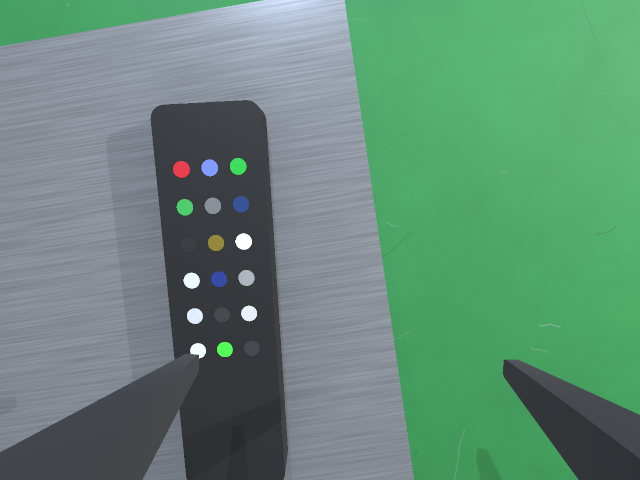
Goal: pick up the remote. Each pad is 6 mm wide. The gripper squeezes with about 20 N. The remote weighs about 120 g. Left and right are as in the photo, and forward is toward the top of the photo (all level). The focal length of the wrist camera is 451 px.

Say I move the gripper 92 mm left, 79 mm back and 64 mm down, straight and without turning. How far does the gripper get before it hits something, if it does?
About 115 mm

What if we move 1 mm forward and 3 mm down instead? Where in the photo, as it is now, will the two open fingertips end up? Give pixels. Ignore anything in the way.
(201, 355) and (499, 360)

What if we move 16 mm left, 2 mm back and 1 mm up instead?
(150, 368) and (455, 373)

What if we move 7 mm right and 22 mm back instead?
(220, 423) and (519, 428)

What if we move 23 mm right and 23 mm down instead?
(276, 337) and (540, 341)

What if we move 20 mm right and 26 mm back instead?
(261, 436) and (559, 441)

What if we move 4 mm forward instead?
(198, 348) and (503, 353)

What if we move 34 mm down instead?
(223, 327) and (470, 331)

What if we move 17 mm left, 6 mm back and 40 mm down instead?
(185, 337) and (424, 341)
